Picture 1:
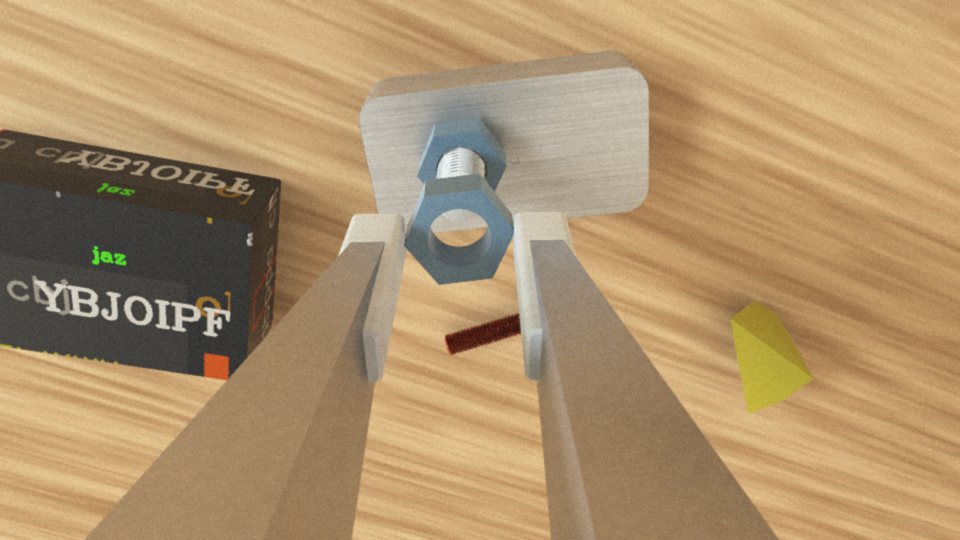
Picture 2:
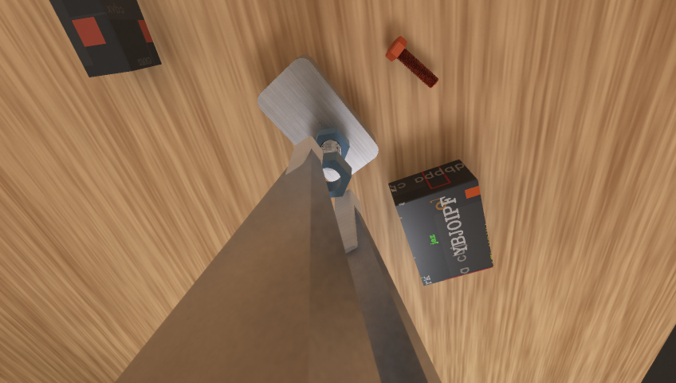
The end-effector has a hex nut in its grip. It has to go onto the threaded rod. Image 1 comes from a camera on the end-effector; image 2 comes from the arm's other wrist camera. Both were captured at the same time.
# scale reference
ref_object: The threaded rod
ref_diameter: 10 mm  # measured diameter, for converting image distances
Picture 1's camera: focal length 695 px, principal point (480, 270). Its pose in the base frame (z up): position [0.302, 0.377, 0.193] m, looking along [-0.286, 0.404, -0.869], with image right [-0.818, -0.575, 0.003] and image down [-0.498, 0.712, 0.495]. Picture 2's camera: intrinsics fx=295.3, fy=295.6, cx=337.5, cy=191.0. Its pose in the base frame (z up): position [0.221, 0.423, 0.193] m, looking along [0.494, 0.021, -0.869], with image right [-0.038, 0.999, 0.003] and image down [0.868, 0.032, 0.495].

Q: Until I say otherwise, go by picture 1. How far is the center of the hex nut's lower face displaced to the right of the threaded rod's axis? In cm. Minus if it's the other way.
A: 0.00
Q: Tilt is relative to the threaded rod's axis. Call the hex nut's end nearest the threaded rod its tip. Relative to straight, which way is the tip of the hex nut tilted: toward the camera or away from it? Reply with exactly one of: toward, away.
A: away
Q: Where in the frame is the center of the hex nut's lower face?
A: (459, 219)
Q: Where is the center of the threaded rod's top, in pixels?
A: (460, 198)
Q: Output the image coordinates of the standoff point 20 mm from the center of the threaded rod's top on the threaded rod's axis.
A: (457, 248)
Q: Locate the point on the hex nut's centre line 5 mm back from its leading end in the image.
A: (459, 230)
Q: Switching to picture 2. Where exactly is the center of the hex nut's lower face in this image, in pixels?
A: (329, 170)
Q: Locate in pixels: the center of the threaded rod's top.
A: (330, 161)
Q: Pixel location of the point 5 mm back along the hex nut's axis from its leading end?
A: (328, 176)
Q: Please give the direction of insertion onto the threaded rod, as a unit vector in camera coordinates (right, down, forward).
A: [0.00, -0.49, 0.87]
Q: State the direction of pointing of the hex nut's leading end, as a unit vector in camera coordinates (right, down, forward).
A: [0.07, -0.50, 0.86]
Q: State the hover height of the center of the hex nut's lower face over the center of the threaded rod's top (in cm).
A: 0.91 cm
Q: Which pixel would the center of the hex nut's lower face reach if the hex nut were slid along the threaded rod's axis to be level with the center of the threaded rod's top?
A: (330, 161)
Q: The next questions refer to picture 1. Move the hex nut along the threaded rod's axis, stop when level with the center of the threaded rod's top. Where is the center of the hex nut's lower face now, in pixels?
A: (460, 198)
